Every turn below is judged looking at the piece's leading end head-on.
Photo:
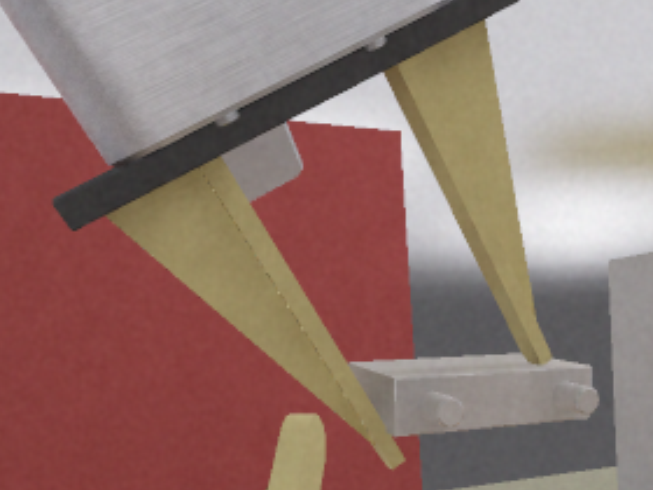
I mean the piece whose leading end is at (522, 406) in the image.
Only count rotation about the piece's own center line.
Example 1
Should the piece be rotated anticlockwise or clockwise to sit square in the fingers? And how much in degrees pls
anticlockwise, 30 degrees
